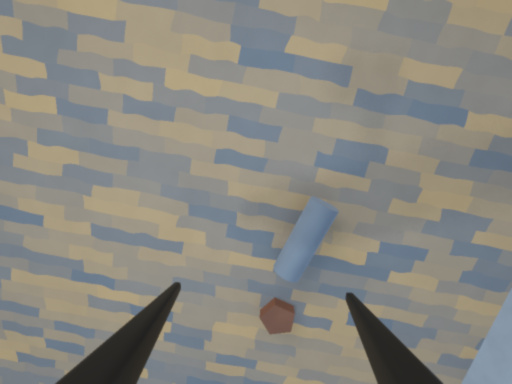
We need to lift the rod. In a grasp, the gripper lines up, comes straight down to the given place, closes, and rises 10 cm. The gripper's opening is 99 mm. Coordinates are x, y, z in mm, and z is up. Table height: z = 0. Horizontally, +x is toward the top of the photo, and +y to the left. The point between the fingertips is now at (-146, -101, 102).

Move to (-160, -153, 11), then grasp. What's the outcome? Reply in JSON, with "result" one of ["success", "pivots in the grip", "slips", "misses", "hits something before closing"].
{"result": "success"}

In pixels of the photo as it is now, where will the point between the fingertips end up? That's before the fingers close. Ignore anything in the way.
(319, 244)

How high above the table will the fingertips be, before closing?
11 mm
